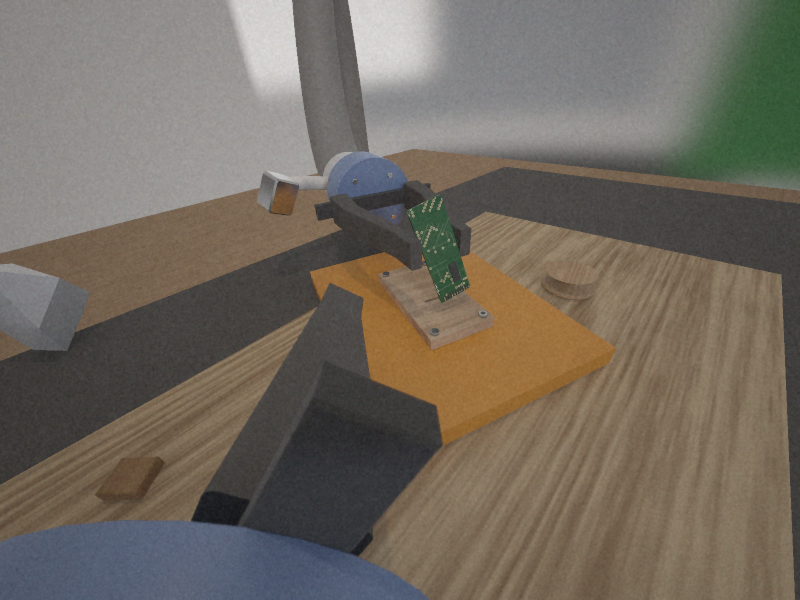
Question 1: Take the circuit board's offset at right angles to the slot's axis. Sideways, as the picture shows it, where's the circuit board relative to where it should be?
Too far right

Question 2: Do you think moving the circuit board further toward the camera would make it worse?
Yes

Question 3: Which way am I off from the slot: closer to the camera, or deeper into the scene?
Closer to the camera.

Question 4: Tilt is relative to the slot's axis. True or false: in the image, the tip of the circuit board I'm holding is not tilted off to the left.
True

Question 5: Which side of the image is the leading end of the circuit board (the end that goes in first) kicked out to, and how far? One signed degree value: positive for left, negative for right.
-19°

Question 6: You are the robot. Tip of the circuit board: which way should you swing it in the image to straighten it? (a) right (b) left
b

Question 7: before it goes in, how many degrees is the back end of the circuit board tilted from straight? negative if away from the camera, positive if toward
-6°

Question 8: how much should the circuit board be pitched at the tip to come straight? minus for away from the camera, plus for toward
-6°

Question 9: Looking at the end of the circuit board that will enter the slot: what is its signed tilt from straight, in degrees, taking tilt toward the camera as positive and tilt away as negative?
6°
